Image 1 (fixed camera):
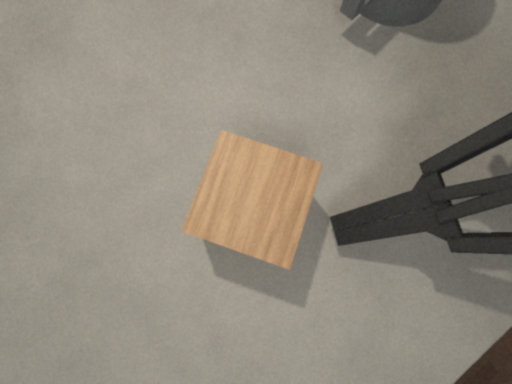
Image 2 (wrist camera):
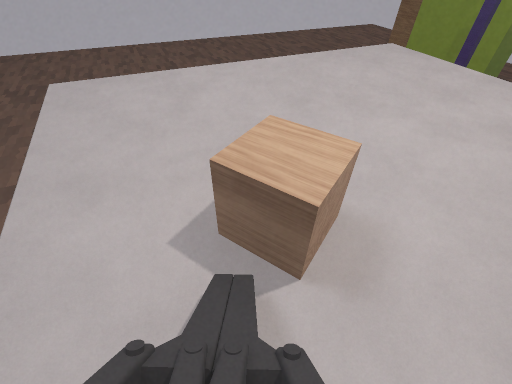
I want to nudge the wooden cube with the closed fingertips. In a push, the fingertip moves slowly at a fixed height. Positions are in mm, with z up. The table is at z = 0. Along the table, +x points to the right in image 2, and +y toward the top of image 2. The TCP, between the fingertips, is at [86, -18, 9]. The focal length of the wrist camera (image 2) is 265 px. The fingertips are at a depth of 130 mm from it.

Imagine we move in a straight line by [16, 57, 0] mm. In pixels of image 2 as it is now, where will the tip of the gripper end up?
[263, 209]

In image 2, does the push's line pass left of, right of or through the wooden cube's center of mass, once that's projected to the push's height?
Left of it

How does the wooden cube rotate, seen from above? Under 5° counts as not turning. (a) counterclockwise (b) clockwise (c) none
b

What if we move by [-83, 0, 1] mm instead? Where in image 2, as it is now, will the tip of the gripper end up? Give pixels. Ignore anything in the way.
[61, 290]

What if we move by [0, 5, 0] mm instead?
[234, 283]

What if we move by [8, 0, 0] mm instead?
[250, 293]

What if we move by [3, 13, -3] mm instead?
[241, 273]

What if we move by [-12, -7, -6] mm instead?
[209, 313]

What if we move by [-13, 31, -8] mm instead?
[215, 249]
